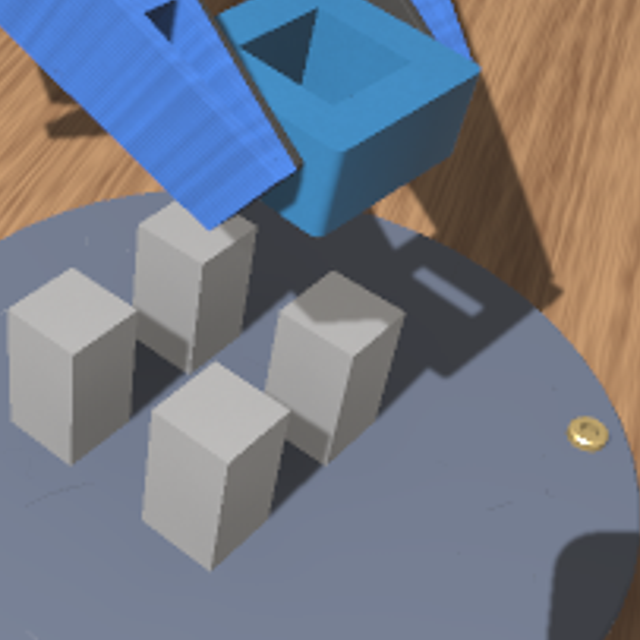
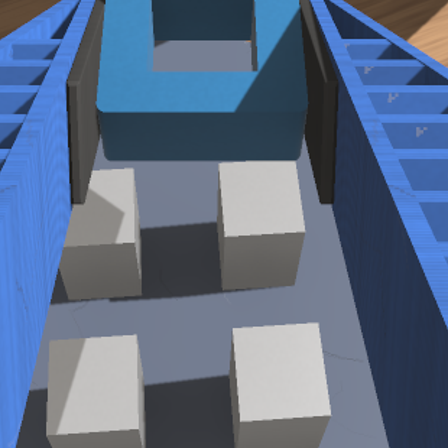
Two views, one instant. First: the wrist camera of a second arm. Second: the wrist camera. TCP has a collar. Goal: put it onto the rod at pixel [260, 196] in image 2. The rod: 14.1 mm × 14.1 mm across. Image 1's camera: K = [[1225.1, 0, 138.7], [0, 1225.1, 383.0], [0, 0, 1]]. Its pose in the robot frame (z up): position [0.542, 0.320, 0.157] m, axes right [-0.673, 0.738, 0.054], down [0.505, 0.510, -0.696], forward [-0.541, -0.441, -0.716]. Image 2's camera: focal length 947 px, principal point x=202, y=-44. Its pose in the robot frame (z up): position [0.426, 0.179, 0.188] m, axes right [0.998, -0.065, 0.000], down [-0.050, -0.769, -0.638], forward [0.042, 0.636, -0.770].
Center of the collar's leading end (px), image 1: x=305, y=141
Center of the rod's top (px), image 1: x=221, y=410
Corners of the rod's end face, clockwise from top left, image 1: x=151, y=410, x=215, y=361, x=290, y=410, x=228, y=463
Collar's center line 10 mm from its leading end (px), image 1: x=321, y=71
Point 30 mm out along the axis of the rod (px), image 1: x=245, y=247
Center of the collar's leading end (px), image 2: x=202, y=80
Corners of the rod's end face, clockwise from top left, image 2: x=218, y=163, x=295, y=158, x=305, y=231, x=224, y=236
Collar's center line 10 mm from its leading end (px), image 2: x=202, y=38
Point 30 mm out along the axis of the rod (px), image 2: x=270, y=110
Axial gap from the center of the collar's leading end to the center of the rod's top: 41 mm
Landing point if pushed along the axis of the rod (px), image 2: x=202, y=203
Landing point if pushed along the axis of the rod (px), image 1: x=263, y=371
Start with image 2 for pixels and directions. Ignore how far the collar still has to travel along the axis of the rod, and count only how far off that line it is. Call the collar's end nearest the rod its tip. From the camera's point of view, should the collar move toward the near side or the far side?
Toward the far side.
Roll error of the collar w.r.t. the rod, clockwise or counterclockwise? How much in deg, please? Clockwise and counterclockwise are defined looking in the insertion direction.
3.7 deg clockwise
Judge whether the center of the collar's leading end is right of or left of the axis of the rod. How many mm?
10 mm left
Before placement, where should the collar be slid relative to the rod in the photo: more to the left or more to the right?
It should be slid more to the right.
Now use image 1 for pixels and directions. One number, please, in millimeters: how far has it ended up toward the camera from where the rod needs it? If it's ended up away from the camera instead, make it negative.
-9 mm
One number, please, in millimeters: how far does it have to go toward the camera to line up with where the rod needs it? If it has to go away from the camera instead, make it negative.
+9 mm
